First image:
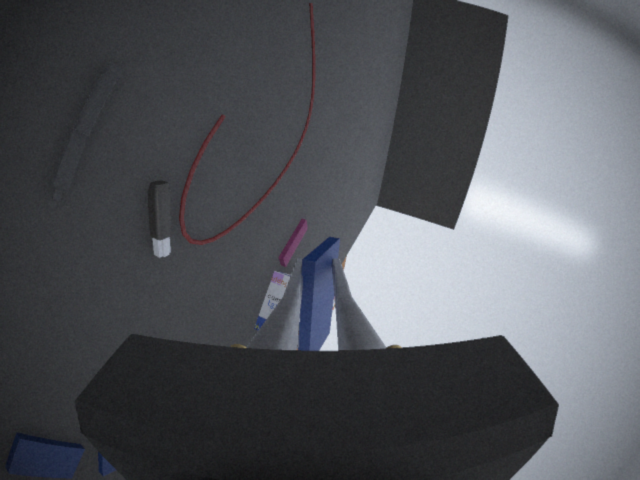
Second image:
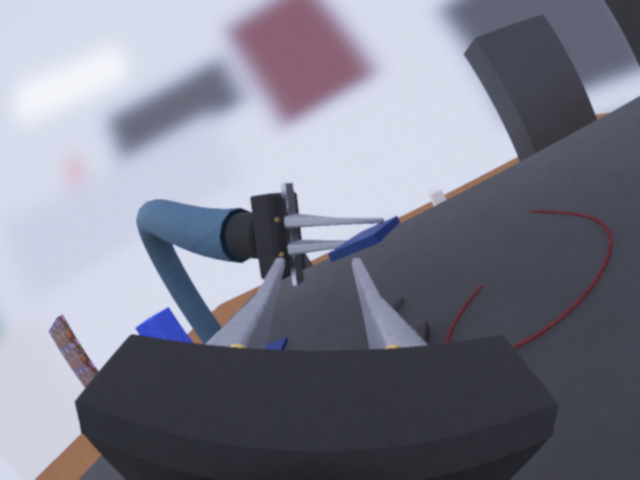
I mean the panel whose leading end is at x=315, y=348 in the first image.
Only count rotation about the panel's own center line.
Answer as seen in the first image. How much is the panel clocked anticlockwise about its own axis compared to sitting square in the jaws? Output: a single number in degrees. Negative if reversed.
-21

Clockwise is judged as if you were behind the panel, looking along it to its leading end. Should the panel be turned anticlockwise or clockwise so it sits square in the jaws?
anticlockwise
